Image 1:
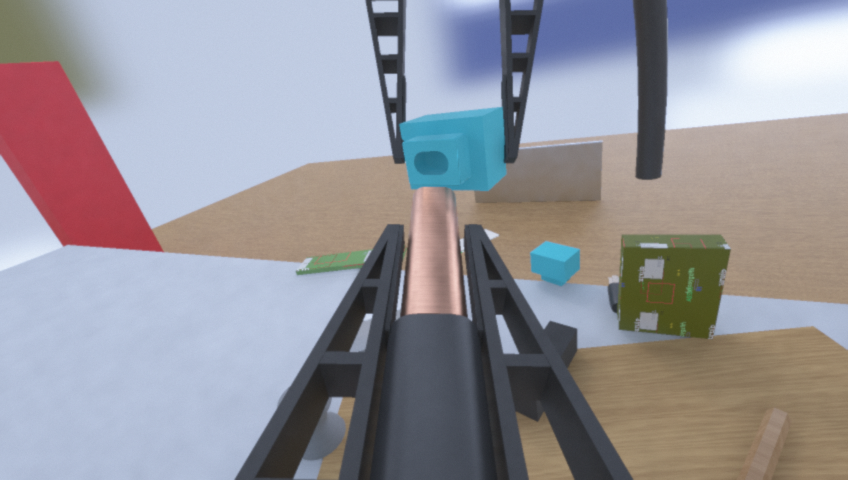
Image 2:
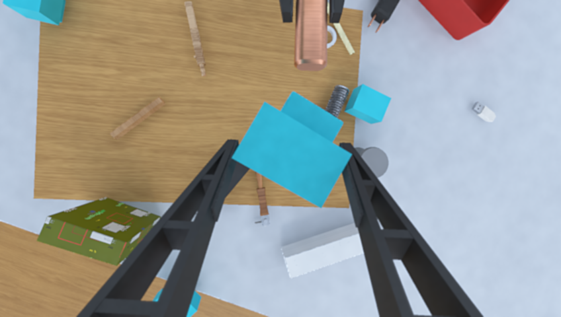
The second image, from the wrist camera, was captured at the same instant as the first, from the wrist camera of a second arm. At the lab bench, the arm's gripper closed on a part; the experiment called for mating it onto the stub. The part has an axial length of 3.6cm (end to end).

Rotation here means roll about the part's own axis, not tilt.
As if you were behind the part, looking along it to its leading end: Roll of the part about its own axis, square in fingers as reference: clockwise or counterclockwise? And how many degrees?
9 degrees clockwise
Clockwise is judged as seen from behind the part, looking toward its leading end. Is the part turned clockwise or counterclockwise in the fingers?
clockwise
